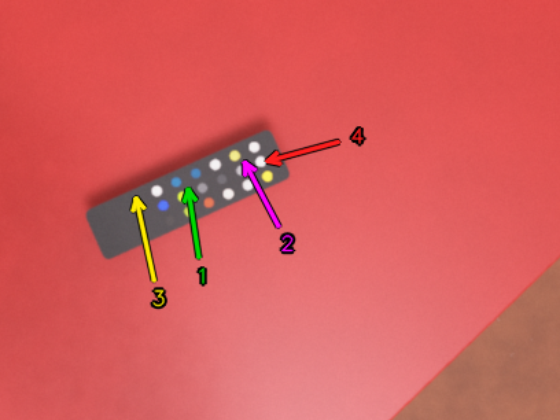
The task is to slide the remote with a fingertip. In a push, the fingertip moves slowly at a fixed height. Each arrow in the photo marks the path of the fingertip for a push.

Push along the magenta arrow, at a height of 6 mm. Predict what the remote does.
It slides, and turns counterclockwise by about 20° (seen from above).
